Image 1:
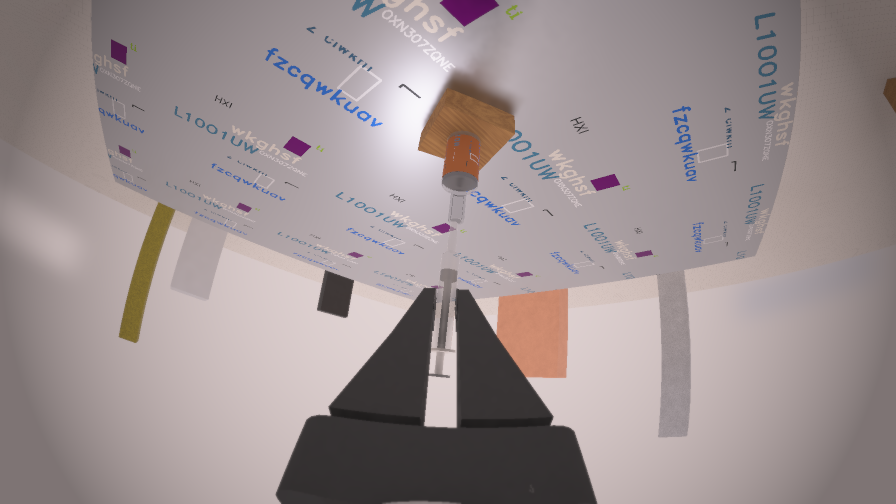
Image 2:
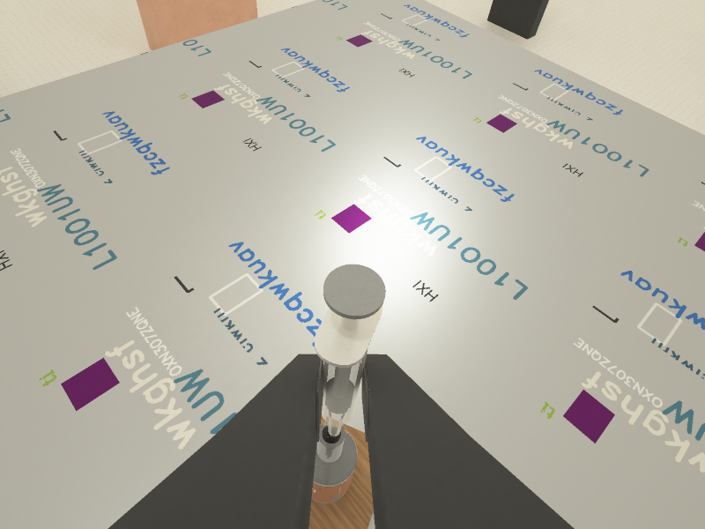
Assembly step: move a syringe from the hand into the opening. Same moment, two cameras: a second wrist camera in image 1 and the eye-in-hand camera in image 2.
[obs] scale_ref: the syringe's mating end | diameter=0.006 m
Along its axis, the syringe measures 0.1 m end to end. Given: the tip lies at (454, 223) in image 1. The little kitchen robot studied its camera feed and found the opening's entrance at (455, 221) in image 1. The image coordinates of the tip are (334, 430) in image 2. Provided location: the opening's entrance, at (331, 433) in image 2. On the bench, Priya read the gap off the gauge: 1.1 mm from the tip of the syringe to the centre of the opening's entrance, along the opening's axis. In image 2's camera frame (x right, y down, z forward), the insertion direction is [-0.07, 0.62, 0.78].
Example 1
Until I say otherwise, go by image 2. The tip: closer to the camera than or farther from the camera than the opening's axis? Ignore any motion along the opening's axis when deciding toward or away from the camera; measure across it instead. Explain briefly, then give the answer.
Image 2: tip at (334, 430), opening at (331, 433)
Image 1: tip at (454, 223), opening at (455, 221)
Let g be the gap along the axis, d the offset away from image 2's camera, and s the offset to the right in image 2
s ≈ 0.9 mm
In image 2 it looks 1.4 mm out along the axis: 0.3 g + 0.96 d - 0.01 s = 1.4
In image 1 it looks 1.4 mm out along the axis: 0.89 g + 0.44 d - 0.05 s = 1.4
Solving: g = 1.1 mm, d = 1.1 mm
Final answer: farther

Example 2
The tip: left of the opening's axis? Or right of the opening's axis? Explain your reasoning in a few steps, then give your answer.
Tip at (334, 430), opening at (331, 433)
Gap along the axis ≈ 1.1 mm
Pushed straight in, it lands at (334, 431)
Its miss has a component of 2.2 px right
Scale that way ≈ 2.49 px/mm
Offset = 2.2 / 2.49 = 0.9 mm
Final answer: right
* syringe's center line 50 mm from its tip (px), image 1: (446, 295)
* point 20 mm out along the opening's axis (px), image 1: (453, 248)
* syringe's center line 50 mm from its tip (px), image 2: (341, 379)
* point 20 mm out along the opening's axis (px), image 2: (333, 416)
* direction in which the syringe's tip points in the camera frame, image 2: [-0.07, 0.62, 0.78]
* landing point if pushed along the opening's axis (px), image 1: (454, 221)
